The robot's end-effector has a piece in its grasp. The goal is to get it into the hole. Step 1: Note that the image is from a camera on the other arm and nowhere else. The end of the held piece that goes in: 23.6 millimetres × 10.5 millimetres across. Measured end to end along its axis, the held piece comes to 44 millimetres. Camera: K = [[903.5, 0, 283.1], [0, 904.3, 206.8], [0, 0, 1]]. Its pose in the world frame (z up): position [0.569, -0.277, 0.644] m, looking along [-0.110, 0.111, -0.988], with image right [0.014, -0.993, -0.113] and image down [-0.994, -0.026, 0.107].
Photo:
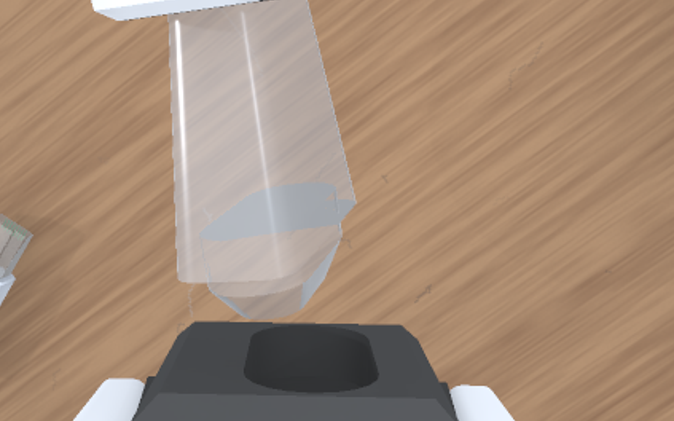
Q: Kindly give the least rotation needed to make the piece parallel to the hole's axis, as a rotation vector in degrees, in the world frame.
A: [0, 8, -8]
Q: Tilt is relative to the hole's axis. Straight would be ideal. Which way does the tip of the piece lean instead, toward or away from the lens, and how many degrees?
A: Away from the lens, 7.1°
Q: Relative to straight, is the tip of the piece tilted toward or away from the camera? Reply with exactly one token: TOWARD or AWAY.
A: AWAY
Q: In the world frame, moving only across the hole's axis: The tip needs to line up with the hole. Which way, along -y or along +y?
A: -y
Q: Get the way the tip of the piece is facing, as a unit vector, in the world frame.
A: [-0.98, -0.14, -0.13]
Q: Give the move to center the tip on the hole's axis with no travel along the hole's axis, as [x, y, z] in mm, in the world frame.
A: [0.0, -2.9, -0.4]
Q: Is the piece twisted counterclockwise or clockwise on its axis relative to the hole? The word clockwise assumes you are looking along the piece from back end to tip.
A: clockwise
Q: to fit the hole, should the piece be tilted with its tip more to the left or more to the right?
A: left
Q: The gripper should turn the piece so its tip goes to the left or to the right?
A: So the tip goes to the left.
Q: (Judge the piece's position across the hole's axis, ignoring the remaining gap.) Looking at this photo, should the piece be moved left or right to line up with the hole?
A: It should be moved right.
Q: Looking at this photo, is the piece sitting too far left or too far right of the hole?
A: It's sitting too far left.
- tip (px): (284, 293)
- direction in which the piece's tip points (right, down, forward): [0.14, 0.96, 0.22]
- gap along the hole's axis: 6.7 mm
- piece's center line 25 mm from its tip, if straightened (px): (287, 60)
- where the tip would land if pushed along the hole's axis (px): (283, 354)
